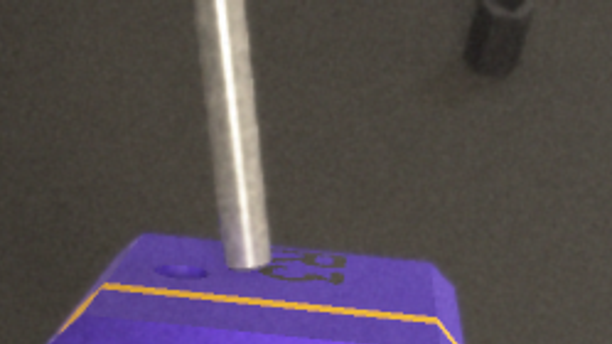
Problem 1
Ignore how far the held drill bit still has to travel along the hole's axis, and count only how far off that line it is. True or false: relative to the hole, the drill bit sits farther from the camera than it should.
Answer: True

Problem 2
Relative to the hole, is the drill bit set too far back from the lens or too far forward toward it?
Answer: Too far back from the lens, 1.3 mm.

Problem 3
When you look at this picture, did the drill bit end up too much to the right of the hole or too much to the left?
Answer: right

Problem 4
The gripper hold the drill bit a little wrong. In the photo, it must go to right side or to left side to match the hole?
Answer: Left side

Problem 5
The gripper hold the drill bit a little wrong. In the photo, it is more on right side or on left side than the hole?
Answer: Right side

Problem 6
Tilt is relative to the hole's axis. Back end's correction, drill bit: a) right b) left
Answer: a

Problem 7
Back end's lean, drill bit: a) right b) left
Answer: b
